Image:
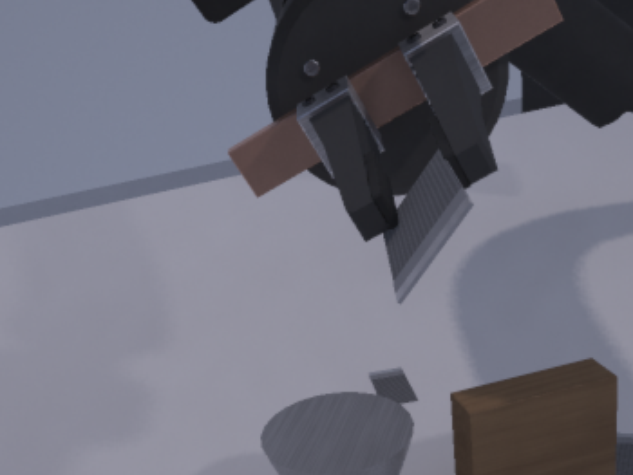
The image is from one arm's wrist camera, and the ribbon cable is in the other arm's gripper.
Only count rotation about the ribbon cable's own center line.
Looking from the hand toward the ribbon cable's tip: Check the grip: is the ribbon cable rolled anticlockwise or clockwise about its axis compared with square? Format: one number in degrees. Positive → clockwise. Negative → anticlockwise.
27

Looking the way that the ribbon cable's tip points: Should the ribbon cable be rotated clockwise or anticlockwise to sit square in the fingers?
Anticlockwise

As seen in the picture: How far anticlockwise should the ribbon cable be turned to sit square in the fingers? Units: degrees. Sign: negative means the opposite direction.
-27
